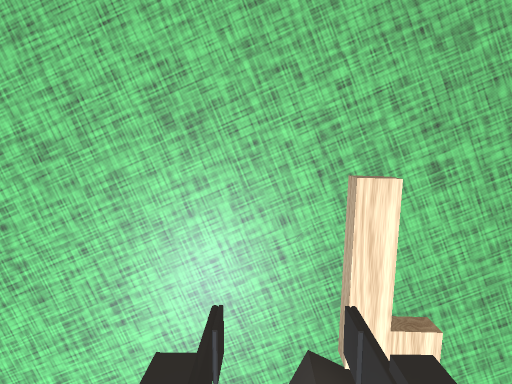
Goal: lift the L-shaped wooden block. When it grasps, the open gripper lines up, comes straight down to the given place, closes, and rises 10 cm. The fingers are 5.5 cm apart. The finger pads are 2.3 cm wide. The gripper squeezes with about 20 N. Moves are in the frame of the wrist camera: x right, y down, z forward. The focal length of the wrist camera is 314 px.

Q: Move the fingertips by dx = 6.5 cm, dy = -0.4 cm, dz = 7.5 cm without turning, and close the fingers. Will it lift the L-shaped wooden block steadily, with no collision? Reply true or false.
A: true

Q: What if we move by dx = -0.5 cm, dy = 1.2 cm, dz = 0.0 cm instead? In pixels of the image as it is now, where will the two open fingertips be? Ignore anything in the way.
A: (213, 355) and (333, 356)

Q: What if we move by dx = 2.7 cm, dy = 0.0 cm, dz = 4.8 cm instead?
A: (276, 294) and (366, 294)

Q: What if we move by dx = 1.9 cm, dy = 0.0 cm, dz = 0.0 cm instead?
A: (265, 328) and (385, 329)

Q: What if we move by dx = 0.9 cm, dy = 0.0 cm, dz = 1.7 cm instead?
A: (244, 313) and (351, 314)

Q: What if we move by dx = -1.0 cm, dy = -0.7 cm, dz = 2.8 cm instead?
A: (211, 294) and (311, 294)

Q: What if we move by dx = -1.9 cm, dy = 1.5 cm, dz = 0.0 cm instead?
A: (182, 361) and (302, 362)

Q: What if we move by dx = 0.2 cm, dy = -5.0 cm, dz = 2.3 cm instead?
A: (232, 216) and (335, 216)

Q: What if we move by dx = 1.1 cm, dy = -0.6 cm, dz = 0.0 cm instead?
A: (247, 315) and (367, 316)
